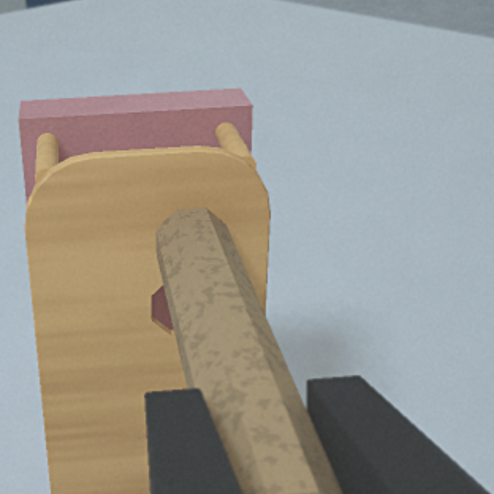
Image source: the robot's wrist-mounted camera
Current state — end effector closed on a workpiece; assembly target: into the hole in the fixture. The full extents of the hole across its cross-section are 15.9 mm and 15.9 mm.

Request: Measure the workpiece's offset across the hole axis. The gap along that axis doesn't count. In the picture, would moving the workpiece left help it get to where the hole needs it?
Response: Yes
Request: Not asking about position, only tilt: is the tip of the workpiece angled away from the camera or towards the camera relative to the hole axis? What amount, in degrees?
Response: 0°
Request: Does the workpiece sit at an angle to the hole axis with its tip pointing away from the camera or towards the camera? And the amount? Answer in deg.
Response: 0°
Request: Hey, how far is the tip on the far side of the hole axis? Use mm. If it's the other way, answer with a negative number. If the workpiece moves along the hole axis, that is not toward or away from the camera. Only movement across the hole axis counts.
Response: -16.5
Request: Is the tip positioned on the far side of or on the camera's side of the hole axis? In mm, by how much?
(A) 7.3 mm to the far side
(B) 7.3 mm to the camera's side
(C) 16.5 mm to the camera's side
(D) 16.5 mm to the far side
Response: C
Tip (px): [191, 240]
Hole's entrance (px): [186, 306]
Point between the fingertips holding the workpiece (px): [255, 435]
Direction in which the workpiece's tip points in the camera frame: [-0.07, -0.43, 0.90]
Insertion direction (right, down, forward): [-0.07, -0.43, 0.90]
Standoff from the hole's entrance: 1.1 mm
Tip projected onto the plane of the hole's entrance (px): [190, 238]
